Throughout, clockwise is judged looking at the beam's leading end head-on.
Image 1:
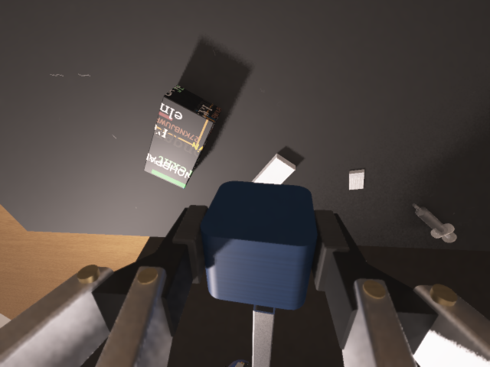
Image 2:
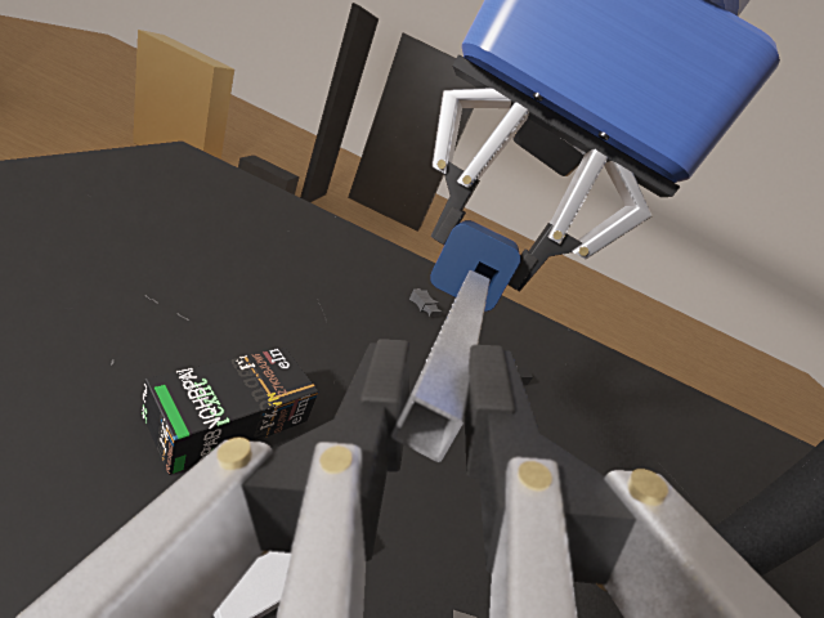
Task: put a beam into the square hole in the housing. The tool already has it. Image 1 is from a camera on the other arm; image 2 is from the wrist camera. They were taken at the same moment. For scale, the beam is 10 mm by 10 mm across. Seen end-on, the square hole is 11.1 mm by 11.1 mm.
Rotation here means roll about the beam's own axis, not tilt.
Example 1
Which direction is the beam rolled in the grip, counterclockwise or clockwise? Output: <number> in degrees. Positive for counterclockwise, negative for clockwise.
22.0
